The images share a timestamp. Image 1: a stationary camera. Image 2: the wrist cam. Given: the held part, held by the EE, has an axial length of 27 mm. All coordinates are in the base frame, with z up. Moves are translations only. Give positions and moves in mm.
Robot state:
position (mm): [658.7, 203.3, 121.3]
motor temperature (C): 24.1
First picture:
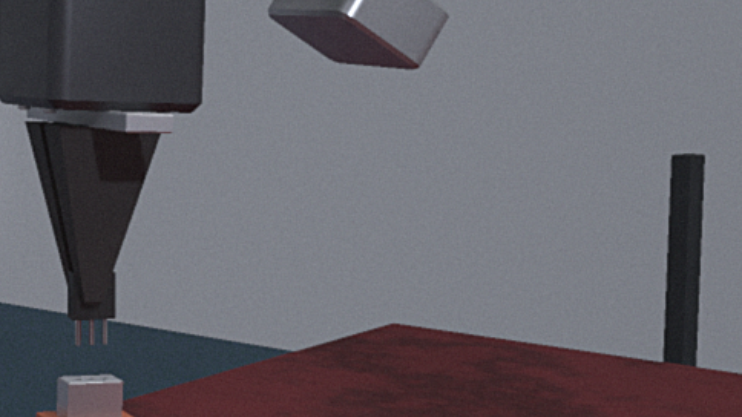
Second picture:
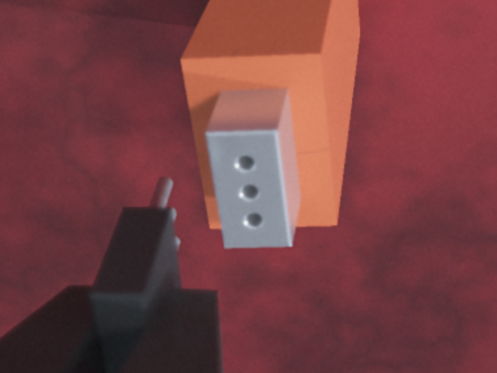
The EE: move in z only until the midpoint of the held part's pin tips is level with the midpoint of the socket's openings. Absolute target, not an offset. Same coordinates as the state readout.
[658.7, 203.3, 110.9]
